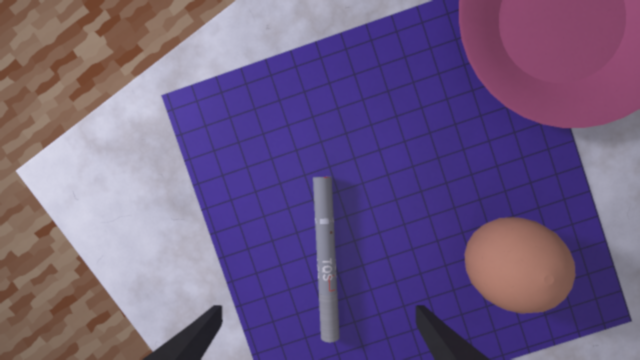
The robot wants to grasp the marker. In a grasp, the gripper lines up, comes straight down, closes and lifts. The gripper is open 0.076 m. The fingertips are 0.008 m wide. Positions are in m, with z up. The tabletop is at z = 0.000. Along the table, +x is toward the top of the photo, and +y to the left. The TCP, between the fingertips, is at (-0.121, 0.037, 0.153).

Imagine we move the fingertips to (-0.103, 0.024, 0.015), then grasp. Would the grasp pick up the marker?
No.

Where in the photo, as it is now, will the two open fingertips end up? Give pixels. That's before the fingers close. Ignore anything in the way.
(292, 216) and (383, 216)

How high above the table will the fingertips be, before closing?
0.015 m
